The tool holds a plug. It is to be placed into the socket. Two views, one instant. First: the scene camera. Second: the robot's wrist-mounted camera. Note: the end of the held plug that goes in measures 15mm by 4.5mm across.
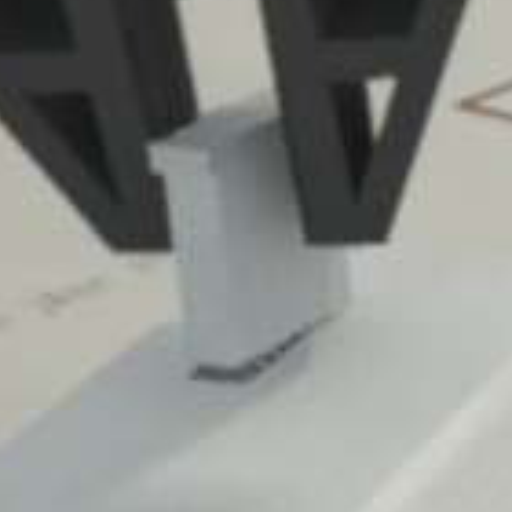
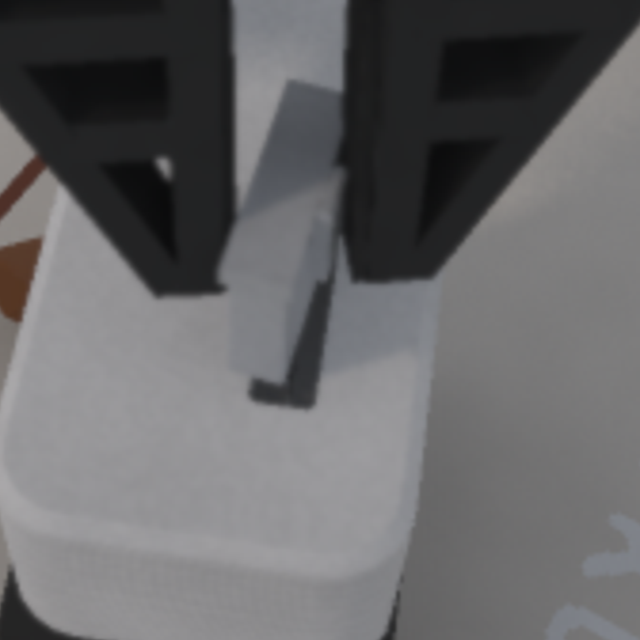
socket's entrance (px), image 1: (265, 339)
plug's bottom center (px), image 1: (272, 331)
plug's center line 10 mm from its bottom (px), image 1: (257, 201)
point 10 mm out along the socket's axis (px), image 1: (249, 211)
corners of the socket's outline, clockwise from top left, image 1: (182, 379), (282, 297), (343, 301), (247, 384)
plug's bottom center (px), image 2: (281, 296)
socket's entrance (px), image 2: (295, 318)
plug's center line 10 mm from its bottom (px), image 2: (286, 228)
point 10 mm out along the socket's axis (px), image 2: (300, 248)
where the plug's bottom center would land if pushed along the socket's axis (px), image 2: (281, 303)
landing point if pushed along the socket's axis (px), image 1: (273, 346)

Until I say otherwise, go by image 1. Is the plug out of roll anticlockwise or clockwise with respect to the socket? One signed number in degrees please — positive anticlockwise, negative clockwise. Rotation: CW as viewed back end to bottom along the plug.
-8

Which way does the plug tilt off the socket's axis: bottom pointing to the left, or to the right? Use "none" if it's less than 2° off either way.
none

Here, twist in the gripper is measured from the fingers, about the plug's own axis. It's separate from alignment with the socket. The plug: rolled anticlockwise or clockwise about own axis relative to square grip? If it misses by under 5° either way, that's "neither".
clockwise

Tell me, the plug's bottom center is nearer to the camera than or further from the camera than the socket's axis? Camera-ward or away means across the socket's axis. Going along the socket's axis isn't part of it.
nearer
